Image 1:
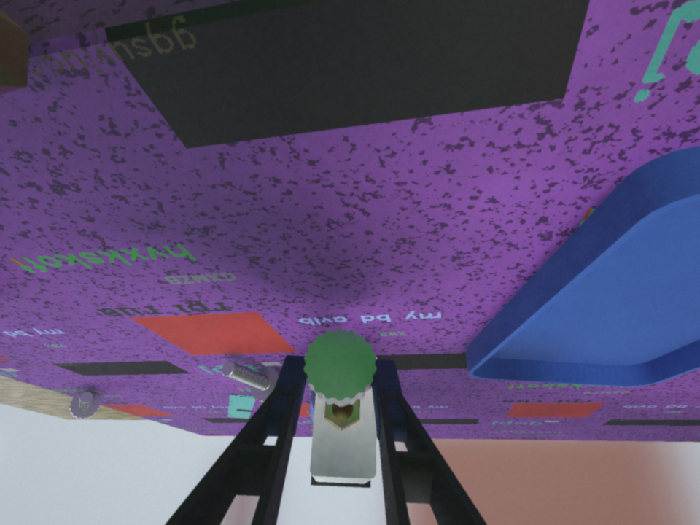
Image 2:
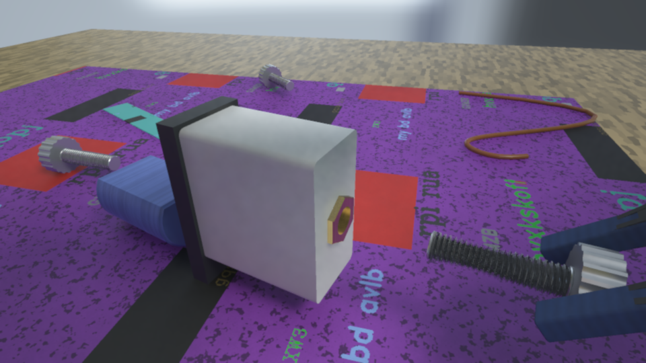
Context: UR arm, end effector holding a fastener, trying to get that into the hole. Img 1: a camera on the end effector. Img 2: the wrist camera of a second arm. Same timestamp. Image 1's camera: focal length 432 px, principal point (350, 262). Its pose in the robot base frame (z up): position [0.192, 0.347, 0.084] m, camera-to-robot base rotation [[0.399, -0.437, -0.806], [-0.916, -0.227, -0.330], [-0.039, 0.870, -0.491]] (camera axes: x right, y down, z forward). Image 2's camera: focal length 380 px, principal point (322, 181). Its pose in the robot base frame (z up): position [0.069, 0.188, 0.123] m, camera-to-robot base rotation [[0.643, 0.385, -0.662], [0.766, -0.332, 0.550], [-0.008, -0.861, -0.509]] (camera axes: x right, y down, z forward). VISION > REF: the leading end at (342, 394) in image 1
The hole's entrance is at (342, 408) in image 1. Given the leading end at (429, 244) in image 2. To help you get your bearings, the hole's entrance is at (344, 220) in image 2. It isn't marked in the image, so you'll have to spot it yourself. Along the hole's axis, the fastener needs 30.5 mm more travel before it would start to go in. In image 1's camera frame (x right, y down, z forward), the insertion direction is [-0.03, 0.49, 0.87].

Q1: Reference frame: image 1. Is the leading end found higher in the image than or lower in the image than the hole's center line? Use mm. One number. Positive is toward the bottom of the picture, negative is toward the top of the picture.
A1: 0

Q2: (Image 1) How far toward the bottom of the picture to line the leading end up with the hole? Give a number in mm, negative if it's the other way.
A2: 0

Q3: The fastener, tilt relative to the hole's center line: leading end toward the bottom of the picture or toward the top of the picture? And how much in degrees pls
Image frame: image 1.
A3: 0.6 degrees up

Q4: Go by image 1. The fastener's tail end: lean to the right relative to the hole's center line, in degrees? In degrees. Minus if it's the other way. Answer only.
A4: -1.8

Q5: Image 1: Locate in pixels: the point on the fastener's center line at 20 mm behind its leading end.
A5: (341, 383)

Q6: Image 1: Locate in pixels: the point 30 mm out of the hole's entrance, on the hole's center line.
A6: (344, 394)

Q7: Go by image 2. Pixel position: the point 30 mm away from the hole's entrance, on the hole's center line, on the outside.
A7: (427, 246)

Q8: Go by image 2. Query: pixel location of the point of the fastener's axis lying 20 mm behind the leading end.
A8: (495, 263)

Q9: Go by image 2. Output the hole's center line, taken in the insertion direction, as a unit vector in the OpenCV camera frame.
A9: [-0.88, -0.24, 0.41]

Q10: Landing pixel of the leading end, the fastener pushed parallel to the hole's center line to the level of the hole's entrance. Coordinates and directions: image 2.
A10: (345, 218)

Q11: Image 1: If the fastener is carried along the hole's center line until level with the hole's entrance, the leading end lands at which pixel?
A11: (340, 408)

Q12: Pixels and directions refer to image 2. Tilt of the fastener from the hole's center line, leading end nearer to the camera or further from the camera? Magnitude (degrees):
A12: 1.0 degrees nearer
